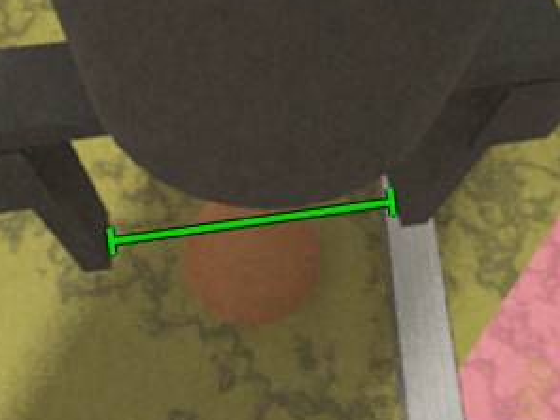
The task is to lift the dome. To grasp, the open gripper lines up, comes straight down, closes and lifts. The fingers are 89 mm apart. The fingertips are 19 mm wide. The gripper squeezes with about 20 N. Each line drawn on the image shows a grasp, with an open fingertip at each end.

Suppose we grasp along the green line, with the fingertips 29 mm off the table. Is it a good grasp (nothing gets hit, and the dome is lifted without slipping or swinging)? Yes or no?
No
